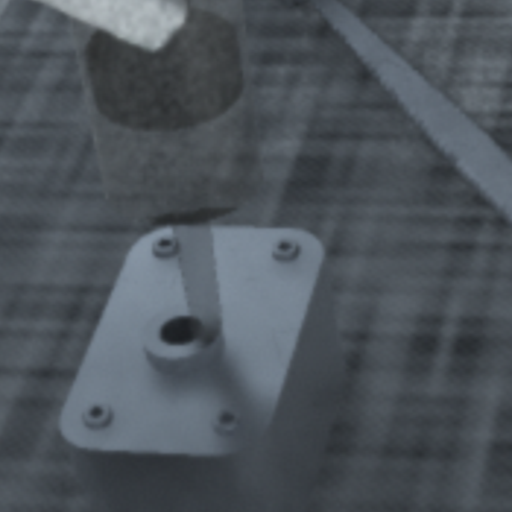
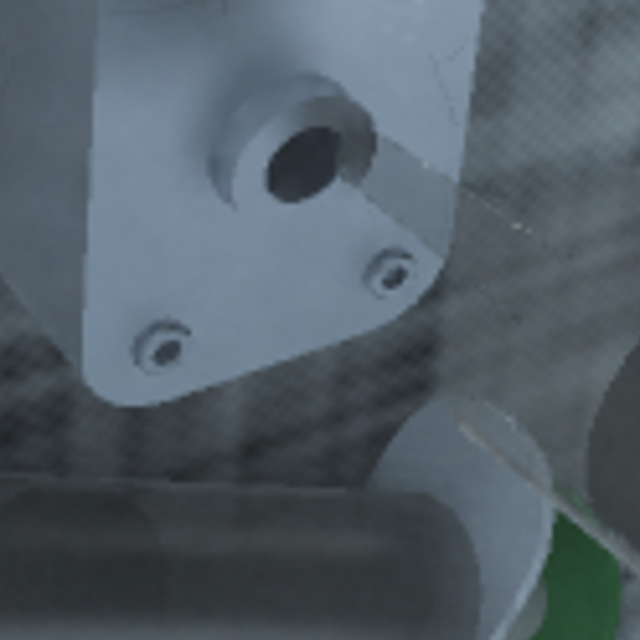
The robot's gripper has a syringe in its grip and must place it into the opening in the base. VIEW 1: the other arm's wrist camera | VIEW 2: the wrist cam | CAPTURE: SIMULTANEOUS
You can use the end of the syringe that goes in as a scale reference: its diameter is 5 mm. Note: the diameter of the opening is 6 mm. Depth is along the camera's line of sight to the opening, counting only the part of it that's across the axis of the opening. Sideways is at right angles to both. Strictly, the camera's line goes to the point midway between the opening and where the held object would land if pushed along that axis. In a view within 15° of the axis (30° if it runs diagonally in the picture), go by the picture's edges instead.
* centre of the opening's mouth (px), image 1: (180, 330)
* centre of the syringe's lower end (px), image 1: (208, 330)
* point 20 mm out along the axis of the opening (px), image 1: (146, 209)
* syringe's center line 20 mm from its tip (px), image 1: (187, 201)
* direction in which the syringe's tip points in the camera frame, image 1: [0.05, 0.68, 0.73]
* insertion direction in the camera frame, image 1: [0.12, 0.63, 0.77]
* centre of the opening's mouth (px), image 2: (305, 164)
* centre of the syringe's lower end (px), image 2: (359, 155)
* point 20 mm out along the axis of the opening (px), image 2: (470, 326)
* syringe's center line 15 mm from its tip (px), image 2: (493, 252)
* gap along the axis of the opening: 0.03 cm
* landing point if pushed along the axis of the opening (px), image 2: (357, 152)
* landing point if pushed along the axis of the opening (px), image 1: (208, 332)
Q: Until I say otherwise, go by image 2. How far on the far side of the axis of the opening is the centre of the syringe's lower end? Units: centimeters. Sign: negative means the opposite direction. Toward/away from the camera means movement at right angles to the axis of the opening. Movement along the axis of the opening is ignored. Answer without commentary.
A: 0.26
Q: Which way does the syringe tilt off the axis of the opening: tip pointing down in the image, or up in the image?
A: down
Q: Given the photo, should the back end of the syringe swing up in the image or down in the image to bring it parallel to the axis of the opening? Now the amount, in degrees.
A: down, 5°
